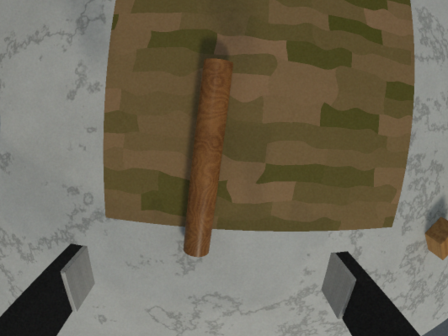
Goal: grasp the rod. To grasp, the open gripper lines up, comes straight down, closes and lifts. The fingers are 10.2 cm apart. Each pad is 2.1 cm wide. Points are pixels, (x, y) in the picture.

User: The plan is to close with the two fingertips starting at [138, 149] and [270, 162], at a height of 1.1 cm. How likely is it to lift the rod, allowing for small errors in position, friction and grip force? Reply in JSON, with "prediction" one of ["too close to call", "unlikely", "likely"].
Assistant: {"prediction": "likely"}
